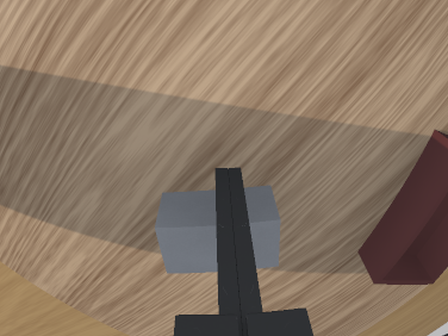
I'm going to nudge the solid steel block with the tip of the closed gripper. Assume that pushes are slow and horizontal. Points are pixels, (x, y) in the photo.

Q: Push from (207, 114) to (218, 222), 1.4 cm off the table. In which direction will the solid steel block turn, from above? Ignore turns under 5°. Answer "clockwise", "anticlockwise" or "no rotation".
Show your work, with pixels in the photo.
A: In the photo, it goes mostly down.
The center of mass is at (219, 230).
The push's line passes through the center of mass.
Pushing down, through the center of mass, slides it with almost no turn.
Answer: no rotation
